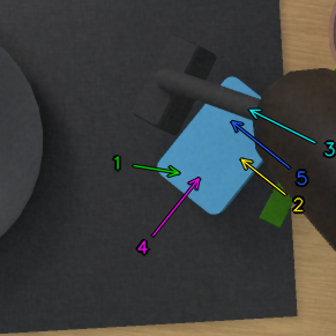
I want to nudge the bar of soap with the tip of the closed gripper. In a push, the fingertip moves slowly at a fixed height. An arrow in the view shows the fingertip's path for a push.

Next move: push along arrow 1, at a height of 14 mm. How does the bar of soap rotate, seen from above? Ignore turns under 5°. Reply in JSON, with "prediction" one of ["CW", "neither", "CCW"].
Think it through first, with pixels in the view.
The push goes from [133, 165] to [178, 172].
In the view, it goes mostly right.
The center of mass is at [224, 146].
The push's line passes below the center of mass.
Pushing right, below the center of mass, turns it counterclockwise.
Answer: {"prediction": "CCW"}
